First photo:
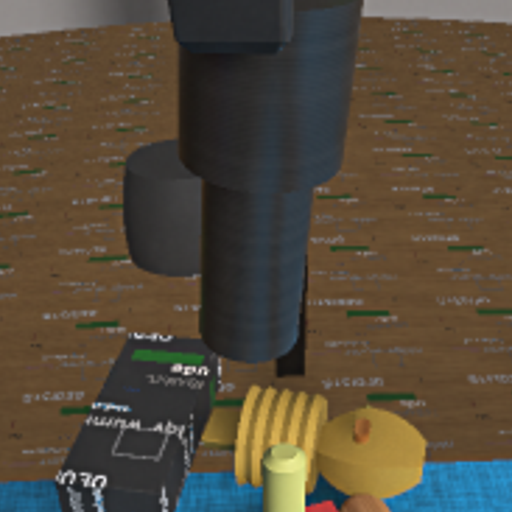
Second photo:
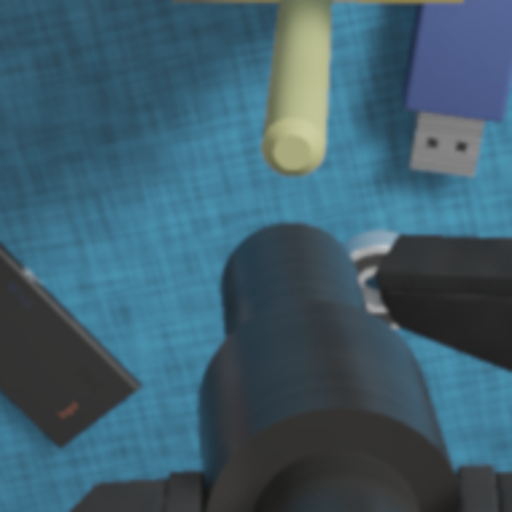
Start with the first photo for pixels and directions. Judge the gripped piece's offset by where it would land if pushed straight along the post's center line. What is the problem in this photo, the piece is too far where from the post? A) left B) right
A
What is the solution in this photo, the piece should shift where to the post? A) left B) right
B
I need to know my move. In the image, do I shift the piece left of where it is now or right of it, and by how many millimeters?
Right of it, 4.4 mm
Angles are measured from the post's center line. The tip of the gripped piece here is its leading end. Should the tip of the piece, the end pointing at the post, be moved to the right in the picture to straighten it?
Yes
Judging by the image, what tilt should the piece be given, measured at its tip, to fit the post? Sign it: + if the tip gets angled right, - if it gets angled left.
4°
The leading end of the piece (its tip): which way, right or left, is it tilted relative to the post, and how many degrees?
Left, 4°
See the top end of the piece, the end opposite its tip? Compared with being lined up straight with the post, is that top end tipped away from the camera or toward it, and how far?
Toward the camera, 7 degrees.
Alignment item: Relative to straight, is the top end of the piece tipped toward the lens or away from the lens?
The top end is tipped 7° toward the lens.
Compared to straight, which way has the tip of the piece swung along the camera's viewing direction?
Away from the camera
